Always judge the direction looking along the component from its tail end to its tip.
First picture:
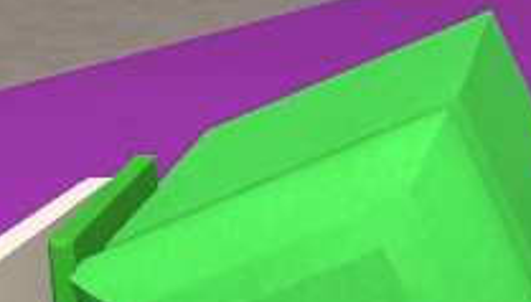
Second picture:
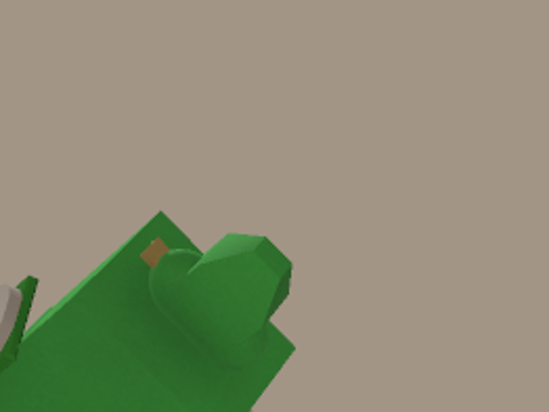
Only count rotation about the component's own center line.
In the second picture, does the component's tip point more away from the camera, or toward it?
Toward

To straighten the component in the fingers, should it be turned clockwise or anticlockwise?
Clockwise

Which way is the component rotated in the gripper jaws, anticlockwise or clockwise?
Anticlockwise

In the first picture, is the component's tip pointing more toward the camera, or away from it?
Away
